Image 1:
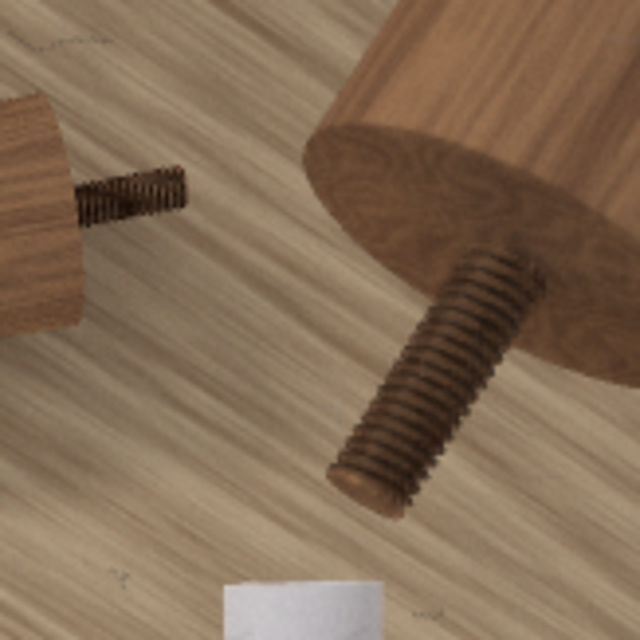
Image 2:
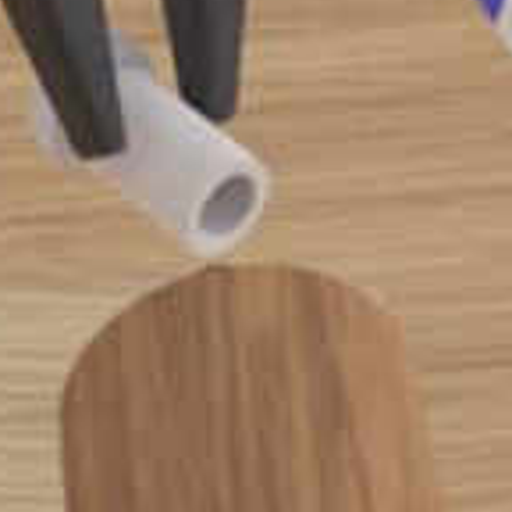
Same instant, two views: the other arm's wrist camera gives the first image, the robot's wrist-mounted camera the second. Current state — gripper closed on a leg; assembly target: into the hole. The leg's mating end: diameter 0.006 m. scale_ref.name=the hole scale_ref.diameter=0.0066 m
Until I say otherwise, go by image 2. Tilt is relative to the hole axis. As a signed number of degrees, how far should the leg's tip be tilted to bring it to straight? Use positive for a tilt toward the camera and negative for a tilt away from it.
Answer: +25.1°
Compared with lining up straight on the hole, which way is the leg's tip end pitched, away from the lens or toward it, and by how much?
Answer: Away from the lens, 25.1°
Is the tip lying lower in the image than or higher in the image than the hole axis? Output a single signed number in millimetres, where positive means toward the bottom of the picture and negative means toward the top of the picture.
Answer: 6.0
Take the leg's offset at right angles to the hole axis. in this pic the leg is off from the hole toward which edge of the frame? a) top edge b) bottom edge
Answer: b
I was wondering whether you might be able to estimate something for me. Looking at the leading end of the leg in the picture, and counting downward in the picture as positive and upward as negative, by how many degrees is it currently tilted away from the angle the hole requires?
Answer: -22.7°
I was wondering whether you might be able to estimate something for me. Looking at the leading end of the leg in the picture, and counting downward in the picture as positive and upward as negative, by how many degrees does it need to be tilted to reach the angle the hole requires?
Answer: +22.7°
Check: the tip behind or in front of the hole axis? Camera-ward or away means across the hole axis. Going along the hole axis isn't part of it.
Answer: In front
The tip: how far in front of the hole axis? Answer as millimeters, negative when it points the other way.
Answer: 1.0
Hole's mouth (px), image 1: (302, 583)
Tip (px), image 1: (362, 497)
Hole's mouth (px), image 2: (227, 208)
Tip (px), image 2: (215, 289)
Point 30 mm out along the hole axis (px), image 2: (454, 390)
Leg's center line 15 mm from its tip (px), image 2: (232, 398)
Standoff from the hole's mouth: 5.3 mm
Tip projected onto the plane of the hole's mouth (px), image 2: (180, 259)
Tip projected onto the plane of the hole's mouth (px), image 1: (362, 580)
